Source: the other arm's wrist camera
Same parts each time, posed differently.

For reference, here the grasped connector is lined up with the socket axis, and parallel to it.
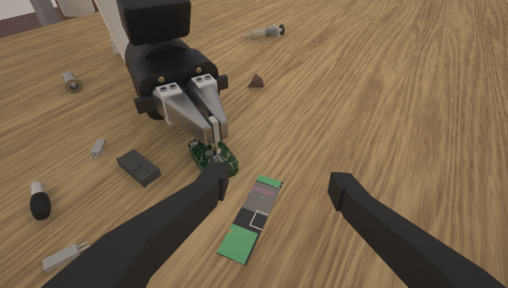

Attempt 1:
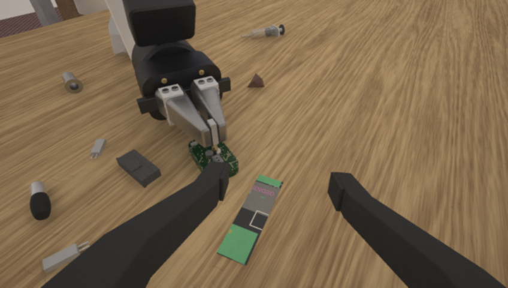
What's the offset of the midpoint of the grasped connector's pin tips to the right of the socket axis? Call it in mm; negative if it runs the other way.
-1
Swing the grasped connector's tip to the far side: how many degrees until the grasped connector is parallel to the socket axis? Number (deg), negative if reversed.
1
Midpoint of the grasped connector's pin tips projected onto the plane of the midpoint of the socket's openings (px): (216, 158)
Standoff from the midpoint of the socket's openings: 12 mm

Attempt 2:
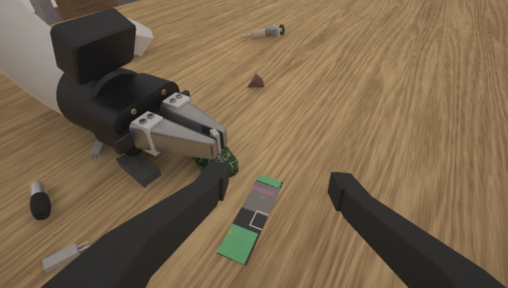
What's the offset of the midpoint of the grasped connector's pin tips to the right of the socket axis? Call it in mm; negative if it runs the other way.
0
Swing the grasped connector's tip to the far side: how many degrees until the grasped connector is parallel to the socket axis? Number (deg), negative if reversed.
0
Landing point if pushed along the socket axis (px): (217, 158)
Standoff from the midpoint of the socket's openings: 3 mm

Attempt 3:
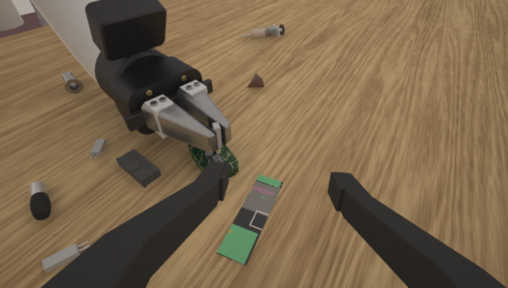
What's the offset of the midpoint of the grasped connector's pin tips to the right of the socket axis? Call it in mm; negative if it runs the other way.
1
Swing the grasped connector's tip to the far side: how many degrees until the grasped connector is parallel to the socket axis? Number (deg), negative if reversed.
2
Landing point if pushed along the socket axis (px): (219, 159)
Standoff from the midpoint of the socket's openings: 9 mm

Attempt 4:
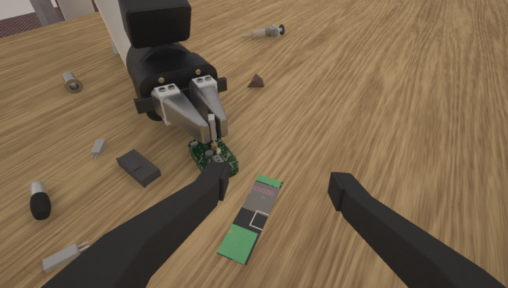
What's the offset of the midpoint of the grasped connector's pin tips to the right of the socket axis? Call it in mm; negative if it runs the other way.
-1
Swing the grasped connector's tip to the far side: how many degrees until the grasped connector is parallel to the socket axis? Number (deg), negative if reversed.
0
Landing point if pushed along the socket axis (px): (216, 156)
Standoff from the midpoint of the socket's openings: 15 mm

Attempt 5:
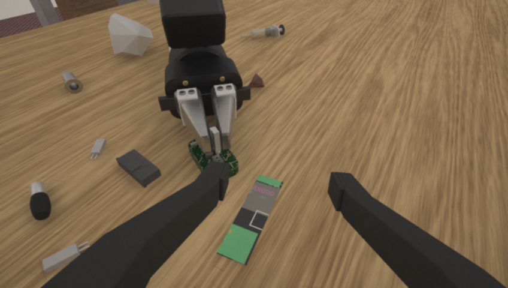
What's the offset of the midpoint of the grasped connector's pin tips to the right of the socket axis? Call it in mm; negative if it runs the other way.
0
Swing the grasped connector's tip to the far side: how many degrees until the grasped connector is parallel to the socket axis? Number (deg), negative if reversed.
0
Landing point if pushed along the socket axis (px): (217, 158)
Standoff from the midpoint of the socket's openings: 5 mm
